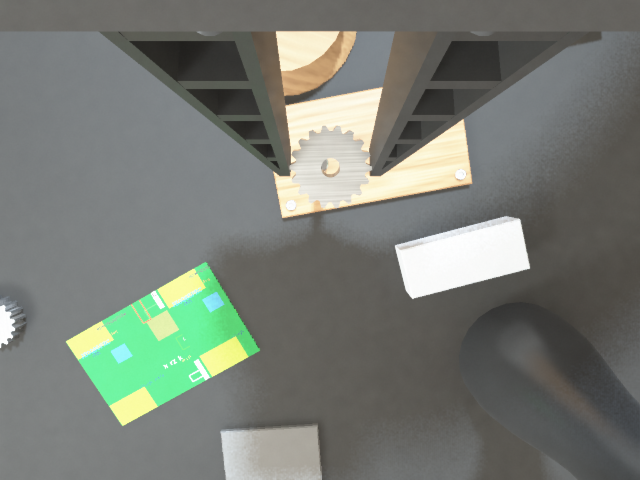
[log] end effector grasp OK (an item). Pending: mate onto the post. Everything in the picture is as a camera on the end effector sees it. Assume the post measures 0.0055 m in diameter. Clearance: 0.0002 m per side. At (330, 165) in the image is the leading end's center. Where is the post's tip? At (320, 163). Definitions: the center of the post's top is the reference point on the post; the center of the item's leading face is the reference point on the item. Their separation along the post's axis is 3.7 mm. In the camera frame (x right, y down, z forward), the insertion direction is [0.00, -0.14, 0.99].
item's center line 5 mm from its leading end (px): (330, 166)
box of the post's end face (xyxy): [313, 156, 327, 170]
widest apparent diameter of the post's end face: 14 px
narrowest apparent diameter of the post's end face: 13 px
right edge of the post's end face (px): (327, 163)
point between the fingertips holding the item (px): (330, 162)
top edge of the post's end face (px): (320, 156)
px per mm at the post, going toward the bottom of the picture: 3.0
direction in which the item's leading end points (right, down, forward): [0.00, -0.26, 0.97]
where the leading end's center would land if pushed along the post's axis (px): (329, 165)
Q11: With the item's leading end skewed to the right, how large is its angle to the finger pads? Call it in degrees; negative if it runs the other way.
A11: 0
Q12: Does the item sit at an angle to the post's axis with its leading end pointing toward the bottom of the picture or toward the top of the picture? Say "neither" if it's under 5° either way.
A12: up
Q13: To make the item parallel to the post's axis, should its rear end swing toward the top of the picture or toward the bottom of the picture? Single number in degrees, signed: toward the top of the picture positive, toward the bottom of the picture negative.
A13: 7
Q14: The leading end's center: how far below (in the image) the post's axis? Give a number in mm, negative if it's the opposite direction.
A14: 0.6
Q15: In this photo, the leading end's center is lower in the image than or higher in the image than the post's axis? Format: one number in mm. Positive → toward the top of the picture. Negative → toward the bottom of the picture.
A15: -0.6
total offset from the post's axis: 3.2 mm
